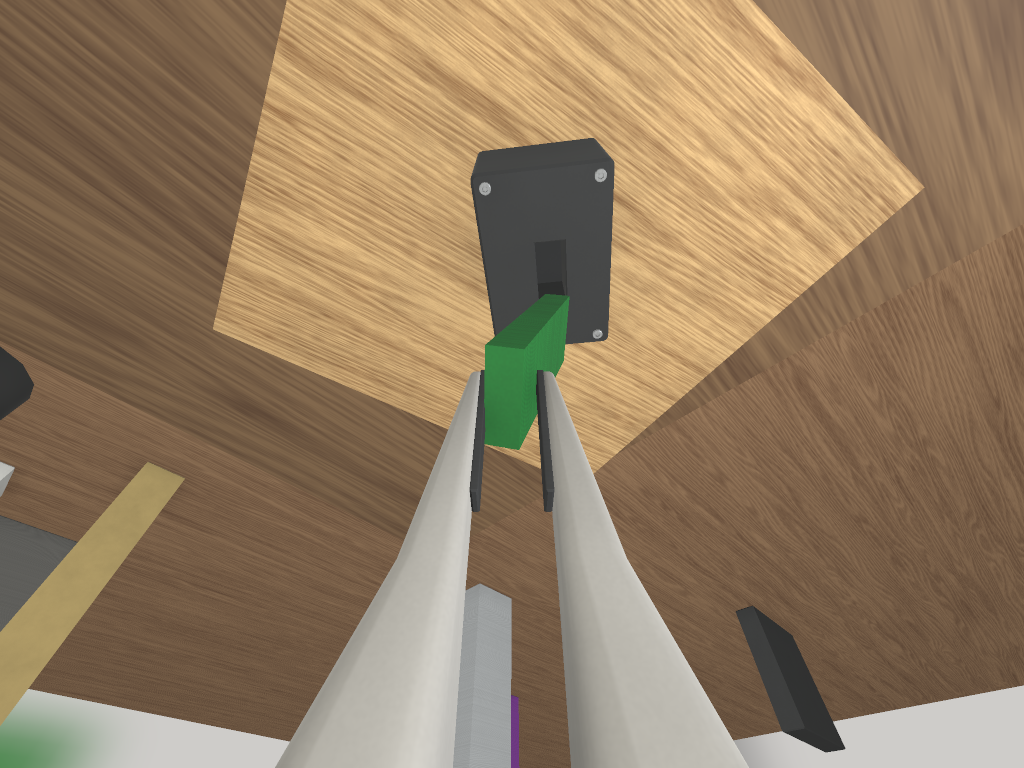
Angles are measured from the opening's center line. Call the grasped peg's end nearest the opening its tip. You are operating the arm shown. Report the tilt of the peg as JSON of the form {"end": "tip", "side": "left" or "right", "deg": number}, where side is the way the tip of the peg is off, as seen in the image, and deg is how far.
{"end": "tip", "side": "right", "deg": 11.3}

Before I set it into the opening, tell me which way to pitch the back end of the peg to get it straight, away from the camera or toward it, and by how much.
Away from the camera by 20.1°

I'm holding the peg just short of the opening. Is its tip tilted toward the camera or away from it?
Away from the camera.

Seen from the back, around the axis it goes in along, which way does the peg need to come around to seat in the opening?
Counterclockwise

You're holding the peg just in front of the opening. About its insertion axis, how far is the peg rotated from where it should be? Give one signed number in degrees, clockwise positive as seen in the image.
+6.2°

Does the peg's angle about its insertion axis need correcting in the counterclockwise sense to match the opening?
Yes.

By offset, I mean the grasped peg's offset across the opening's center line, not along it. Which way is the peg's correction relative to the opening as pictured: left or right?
Right

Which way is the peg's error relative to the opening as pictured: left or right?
Left

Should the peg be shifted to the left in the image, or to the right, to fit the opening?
It should be shifted to the right.

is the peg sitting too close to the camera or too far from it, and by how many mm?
too far from the camera, 4.9 mm

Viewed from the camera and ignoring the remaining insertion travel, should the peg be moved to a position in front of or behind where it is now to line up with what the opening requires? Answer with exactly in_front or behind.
in_front

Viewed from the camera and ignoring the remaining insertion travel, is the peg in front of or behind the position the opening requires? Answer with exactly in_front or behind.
behind
